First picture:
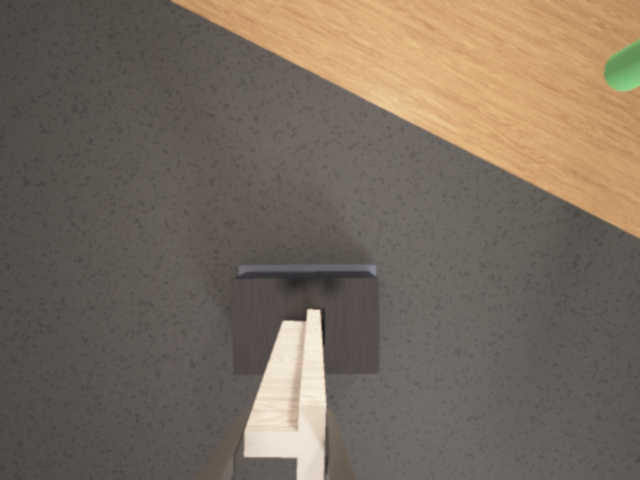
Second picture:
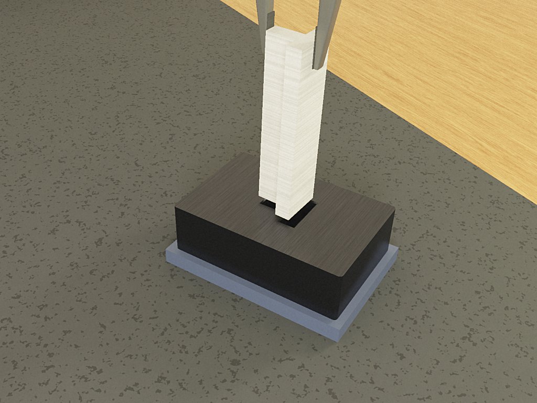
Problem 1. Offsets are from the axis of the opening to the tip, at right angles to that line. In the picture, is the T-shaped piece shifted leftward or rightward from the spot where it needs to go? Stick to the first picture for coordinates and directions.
It's shifted leftward.
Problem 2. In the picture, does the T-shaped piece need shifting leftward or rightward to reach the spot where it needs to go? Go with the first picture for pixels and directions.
It needs shifting rightward.
